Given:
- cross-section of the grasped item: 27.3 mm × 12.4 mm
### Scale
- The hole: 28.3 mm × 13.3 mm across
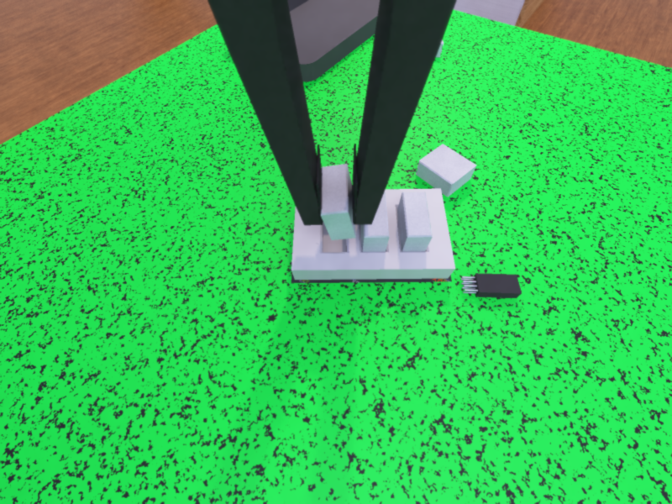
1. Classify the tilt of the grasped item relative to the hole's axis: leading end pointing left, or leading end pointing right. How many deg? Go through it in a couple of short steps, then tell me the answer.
Leading end at (343, 216)
20 mm back along its center line: (336, 194)
If it were straight, that would be at (343, 193)
The difference has a component of 7.4 px left
At about 2.13 px/mm, that's 7.4 / 2.13 = 3.5 mm
Its back end leans asin(3.5 / 20) = 10° that way, so its leading end points right
Answer: right, 10°

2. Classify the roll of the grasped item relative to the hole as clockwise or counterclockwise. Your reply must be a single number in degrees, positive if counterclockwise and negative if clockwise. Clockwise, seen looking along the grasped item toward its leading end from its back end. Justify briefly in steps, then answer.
Across its leading end, its midline runs from (333, 217) to (353, 215)
Matched to the hole, that would run from (333, 217) to (353, 215)
So it's rolled about 0°
Answer: 0

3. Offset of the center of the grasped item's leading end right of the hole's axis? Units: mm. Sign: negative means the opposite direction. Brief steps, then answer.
Leading end at (343, 216), hole at (334, 228)
Gap along the axis ≈ 10.2 mm
Pushed straight in, it lands at (343, 226)
Its miss has a component of 9.1 px right
Scale that way ≈ 1.82 px/mm
Offset = 9.1 / 1.82 = 5.0 mm
Answer: 5.0
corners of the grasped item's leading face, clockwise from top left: (333, 197), (353, 195), (354, 237), (333, 239)
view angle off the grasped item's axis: 34°
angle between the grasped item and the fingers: 10°
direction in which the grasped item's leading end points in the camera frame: [0.19, 0.43, 0.88]
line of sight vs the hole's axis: 31°
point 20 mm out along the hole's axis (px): (333, 207)
